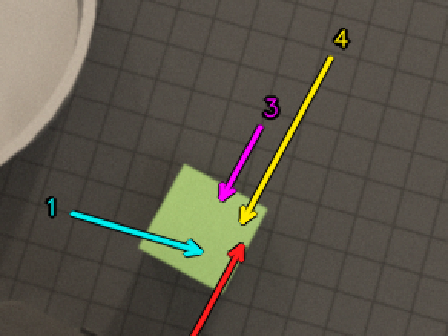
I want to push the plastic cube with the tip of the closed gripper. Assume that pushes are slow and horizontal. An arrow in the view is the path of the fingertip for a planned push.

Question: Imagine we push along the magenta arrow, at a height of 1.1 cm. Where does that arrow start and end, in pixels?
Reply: From [260, 127] to [222, 198]

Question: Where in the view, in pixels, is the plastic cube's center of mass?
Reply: [205, 228]

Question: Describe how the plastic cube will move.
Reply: It slides along with almost no turn.
